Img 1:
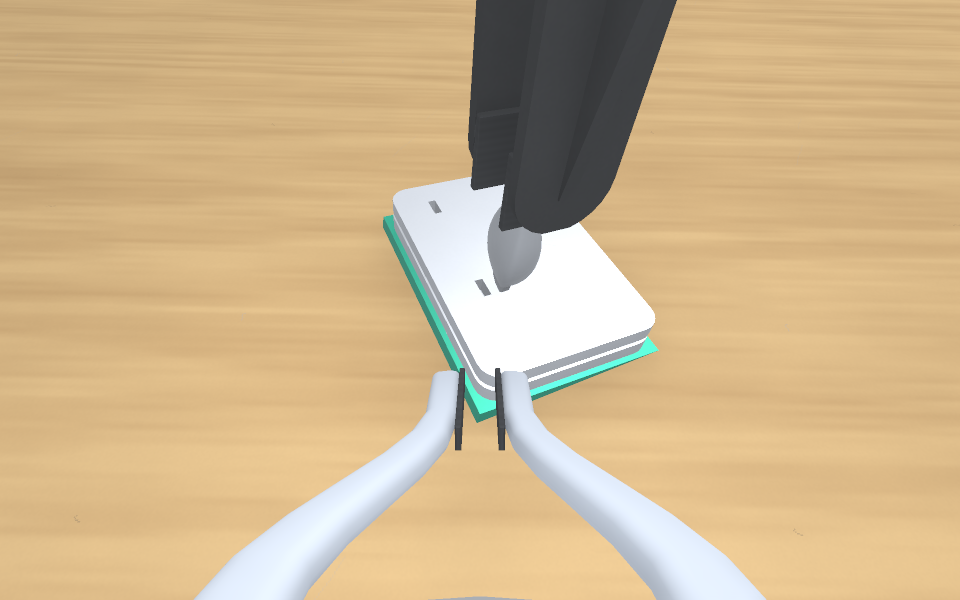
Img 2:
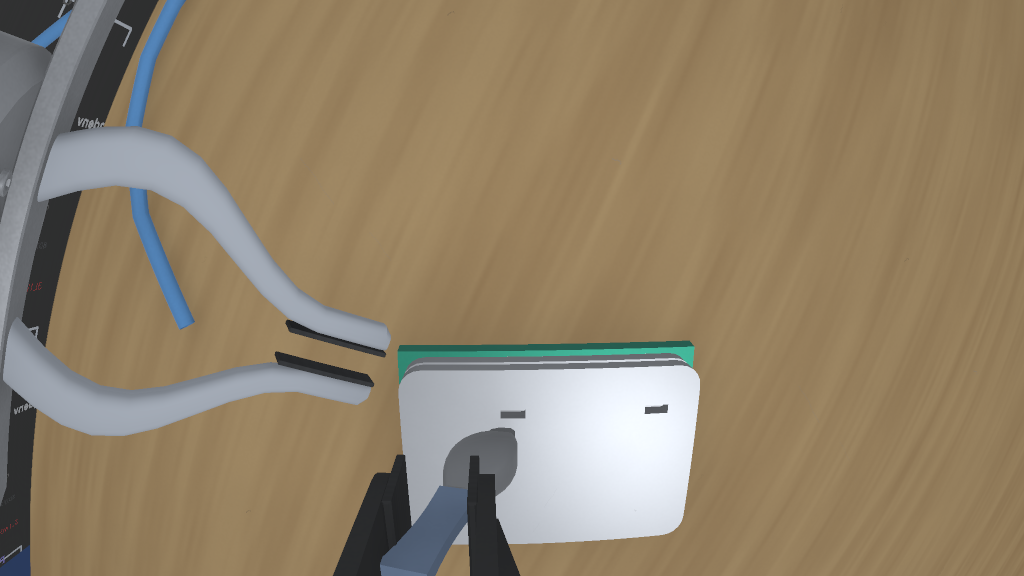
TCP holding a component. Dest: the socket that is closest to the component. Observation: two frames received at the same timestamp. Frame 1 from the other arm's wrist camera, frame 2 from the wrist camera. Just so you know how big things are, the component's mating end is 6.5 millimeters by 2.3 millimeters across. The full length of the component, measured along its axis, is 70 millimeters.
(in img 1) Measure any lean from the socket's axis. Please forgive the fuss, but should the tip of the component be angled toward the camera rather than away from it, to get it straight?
Yes
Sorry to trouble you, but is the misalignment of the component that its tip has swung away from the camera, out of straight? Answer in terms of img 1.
Yes
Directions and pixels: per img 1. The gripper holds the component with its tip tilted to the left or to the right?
The tip is tilted to the left.
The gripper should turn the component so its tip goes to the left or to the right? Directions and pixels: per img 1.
So the tip goes to the right.
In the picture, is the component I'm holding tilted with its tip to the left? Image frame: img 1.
Yes
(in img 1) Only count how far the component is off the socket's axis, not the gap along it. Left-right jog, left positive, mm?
4.7 mm
